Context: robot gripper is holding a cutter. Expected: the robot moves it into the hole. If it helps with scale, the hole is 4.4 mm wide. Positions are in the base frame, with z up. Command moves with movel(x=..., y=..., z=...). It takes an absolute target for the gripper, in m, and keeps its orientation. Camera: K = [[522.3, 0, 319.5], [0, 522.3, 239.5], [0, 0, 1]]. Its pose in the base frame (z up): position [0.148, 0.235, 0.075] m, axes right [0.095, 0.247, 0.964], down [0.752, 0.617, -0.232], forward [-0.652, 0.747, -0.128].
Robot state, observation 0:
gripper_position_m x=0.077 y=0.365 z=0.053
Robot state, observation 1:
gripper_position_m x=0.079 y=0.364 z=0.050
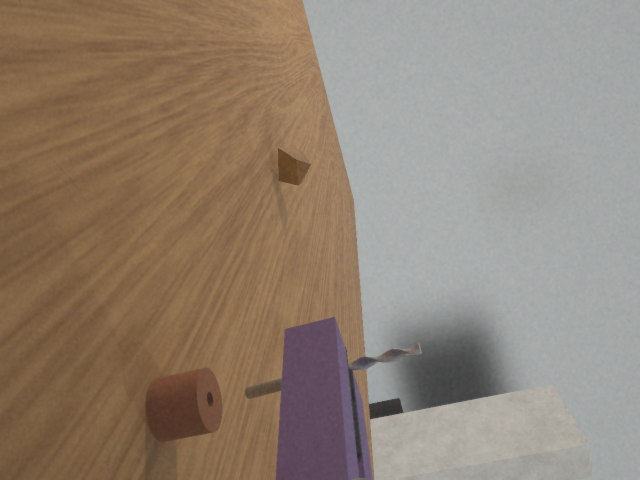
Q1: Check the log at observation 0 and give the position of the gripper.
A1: x=0.077 y=0.365 z=0.053
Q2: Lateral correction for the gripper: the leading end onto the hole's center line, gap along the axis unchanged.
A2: movel(x=0.078, y=0.364, z=0.050)
